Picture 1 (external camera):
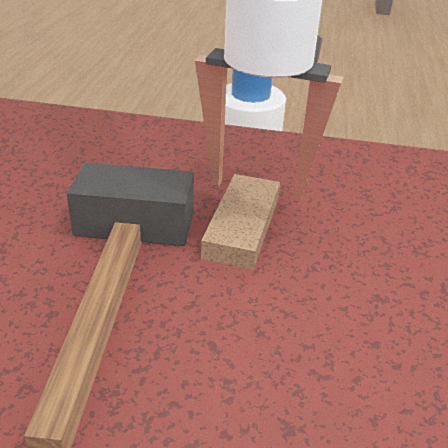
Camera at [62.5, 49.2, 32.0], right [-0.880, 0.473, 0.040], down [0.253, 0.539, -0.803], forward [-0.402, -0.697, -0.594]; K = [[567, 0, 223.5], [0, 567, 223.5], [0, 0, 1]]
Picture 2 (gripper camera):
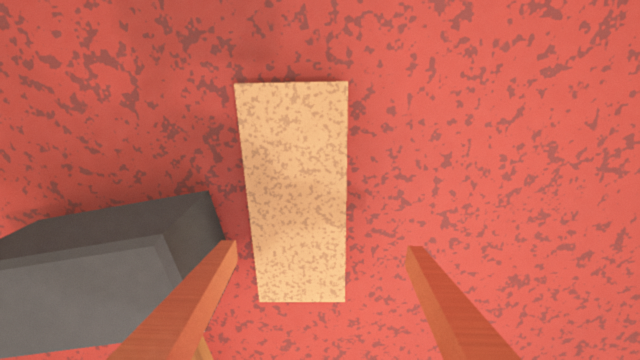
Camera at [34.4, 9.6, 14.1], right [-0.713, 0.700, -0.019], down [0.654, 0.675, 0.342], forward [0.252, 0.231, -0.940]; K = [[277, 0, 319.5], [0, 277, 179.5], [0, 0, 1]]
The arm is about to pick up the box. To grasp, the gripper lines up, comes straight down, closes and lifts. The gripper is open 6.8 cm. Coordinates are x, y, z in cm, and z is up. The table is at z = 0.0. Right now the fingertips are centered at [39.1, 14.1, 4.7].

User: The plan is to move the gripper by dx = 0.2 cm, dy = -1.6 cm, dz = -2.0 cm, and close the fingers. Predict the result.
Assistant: The fingers miss it, and close on air.

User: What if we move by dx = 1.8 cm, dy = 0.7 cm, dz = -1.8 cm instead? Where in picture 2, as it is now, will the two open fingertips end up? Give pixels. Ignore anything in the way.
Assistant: [236, 259] and [376, 263]

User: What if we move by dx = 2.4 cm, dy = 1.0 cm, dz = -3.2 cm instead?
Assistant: [240, 253] and [366, 257]
